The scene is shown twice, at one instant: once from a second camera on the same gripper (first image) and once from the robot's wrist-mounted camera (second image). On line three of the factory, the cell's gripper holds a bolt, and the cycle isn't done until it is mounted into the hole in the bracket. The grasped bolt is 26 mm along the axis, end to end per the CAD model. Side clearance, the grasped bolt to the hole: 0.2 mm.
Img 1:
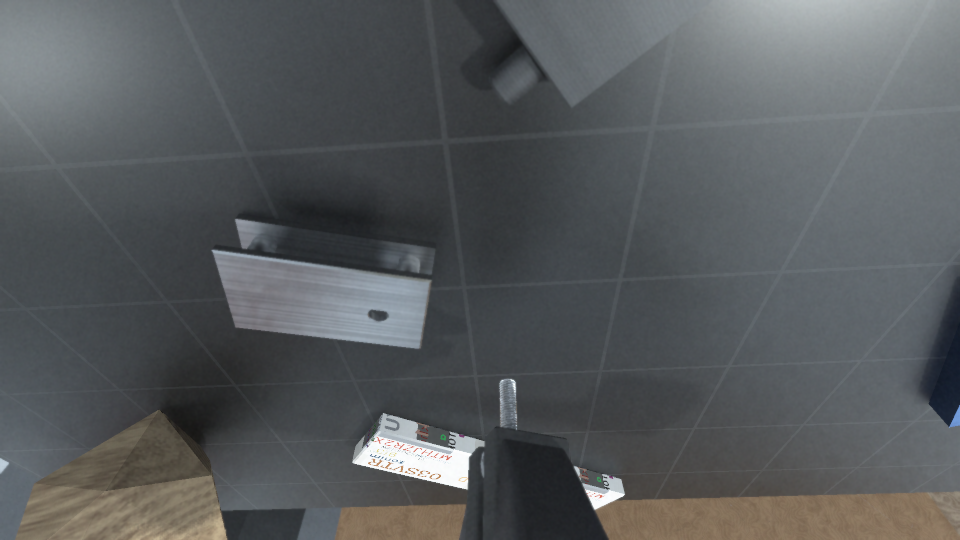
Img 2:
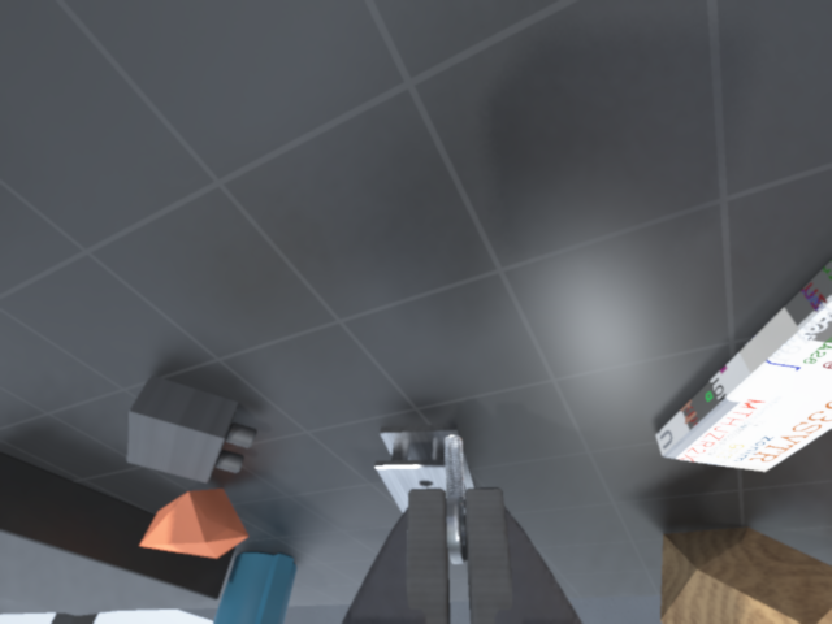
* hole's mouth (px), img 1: x=378, y=315
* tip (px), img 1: x=507, y=382
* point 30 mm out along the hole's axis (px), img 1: x=346, y=447
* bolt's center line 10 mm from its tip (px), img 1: x=508, y=421
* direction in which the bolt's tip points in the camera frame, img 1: [0.02, -0.71, 0.70]
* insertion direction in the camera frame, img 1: [0.00, -0.67, 0.75]
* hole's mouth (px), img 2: x=425, y=483
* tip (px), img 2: x=453, y=439
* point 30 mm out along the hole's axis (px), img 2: x=417, y=602
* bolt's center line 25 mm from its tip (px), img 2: x=457, y=557
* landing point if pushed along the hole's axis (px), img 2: x=453, y=422
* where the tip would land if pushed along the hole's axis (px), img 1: x=506, y=367

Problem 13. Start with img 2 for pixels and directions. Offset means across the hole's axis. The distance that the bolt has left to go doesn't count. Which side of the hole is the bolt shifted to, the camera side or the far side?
The camera side, 34.8 mm.

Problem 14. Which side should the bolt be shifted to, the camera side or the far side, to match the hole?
The far side, 34.8 mm.

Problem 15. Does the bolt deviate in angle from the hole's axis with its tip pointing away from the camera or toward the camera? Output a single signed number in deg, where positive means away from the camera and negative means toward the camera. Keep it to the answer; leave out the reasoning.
0

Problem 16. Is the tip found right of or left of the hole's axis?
right

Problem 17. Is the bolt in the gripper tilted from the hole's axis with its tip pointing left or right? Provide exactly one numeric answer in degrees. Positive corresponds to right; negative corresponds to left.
-4

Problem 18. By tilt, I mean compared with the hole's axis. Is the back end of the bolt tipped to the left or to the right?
right

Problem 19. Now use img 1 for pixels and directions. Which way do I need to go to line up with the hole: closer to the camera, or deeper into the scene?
Closer to the camera.

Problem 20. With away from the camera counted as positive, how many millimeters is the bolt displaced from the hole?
16.5 mm
